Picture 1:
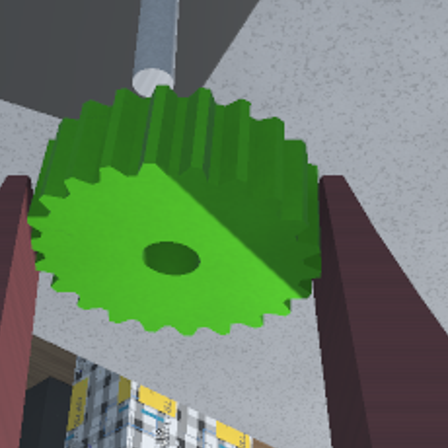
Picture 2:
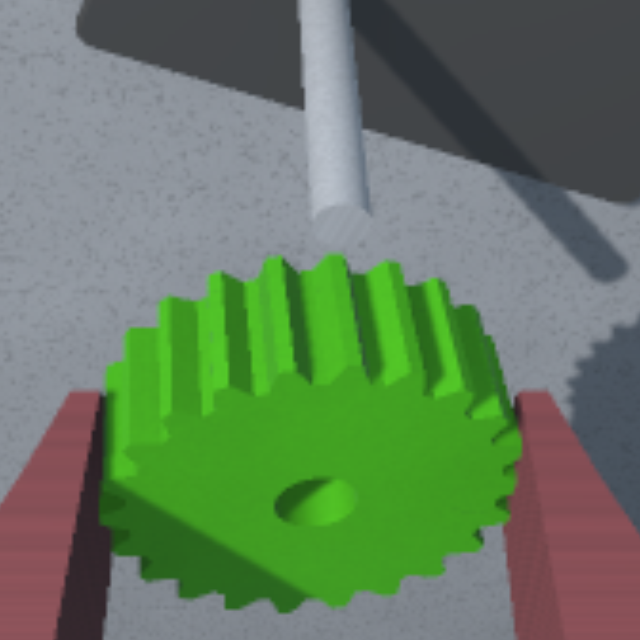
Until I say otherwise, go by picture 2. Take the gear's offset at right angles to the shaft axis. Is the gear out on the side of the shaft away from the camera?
Yes
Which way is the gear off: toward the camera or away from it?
Away from the camera, 1.2 mm.
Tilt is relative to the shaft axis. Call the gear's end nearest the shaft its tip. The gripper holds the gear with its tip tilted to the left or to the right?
The tip is tilted to the left.
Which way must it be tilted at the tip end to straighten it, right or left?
right
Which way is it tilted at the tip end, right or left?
left
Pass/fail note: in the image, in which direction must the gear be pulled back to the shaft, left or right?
Right
